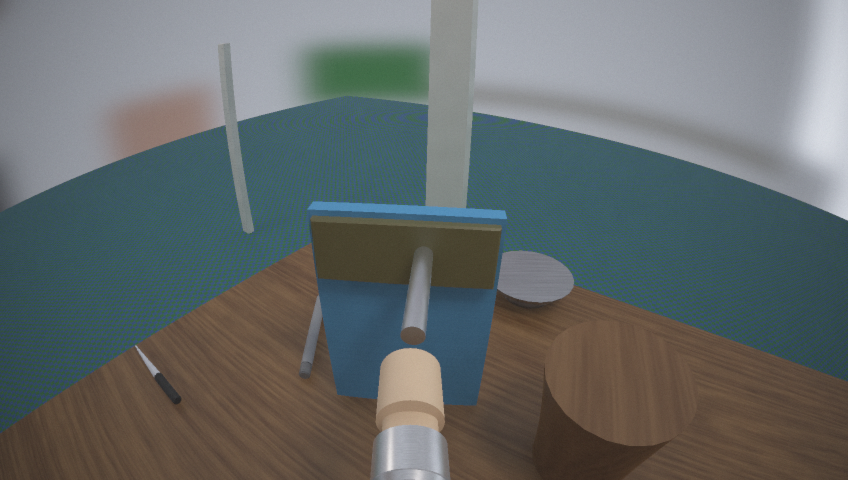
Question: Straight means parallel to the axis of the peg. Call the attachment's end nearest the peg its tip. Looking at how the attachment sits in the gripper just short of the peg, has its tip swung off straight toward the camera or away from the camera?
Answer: Its tip has swung 5.6° away from the camera.
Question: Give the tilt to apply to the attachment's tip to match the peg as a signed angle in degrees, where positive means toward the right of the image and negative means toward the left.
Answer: +4.7°
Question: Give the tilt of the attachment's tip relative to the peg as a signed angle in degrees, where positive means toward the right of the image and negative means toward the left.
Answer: -4.7°
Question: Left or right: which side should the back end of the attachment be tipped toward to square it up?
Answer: Left
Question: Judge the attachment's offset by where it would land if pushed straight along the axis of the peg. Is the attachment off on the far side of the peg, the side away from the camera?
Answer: Yes
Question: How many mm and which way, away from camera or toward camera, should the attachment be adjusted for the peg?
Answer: 1.4 mm toward the camera.
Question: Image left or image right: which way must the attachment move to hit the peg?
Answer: Image left
